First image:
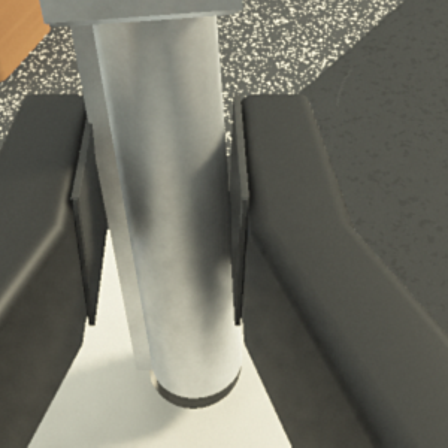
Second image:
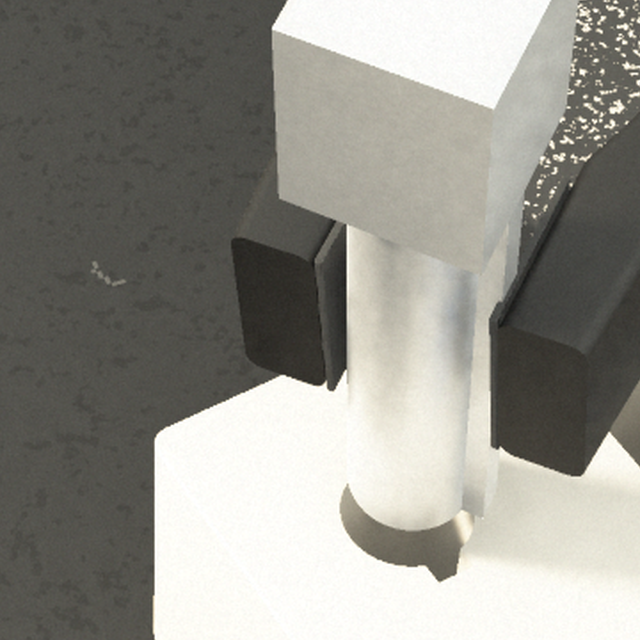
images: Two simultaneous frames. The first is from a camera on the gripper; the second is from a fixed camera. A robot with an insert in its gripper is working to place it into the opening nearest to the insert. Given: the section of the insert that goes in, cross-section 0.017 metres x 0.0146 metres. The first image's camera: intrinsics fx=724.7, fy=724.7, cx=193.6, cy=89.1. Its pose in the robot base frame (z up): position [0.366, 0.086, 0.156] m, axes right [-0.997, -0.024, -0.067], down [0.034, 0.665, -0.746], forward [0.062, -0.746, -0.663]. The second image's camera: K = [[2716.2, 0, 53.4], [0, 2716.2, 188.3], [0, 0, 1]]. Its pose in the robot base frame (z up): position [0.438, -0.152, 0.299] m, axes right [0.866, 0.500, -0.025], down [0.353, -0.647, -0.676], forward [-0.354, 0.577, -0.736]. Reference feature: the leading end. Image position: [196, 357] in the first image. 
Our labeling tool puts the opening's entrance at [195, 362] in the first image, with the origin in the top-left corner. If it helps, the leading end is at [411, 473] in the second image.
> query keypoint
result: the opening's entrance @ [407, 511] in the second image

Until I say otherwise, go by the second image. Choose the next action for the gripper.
Swing the insert's tail end 2.1° to the right and 9.9° further from the camera, pivoting on its leading end. Turn it 33.2° clockwise, as seen from its tail end. Shift the insert 2 mm nearer to the camera. Then guide it straight in.
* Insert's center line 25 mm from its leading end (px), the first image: [182, 243]
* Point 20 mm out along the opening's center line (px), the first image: [186, 296]
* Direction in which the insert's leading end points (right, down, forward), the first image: [0.08, 0.85, 0.52]
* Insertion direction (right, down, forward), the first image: [0.07, 0.75, 0.66]
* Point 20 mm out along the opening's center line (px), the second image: [419, 404]
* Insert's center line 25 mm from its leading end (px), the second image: [415, 366]
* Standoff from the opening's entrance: 5 mm
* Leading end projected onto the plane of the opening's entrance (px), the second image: [408, 498]
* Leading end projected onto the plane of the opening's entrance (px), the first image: [198, 372]
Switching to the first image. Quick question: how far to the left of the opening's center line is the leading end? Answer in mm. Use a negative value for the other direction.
0
